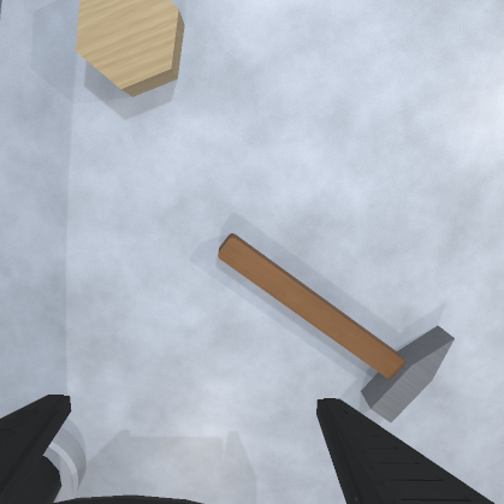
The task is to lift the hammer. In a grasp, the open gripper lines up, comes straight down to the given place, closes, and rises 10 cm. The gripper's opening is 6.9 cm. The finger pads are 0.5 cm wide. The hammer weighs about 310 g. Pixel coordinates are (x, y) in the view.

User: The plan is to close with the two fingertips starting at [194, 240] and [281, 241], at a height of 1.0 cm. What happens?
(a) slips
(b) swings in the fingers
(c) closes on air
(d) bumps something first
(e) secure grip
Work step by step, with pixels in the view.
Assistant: Way in: clear.
The fingers overlap it by 0.7 cm from their tips.
They meet a corner or a slope.
That's too steep for friction to hold.
Answer: a
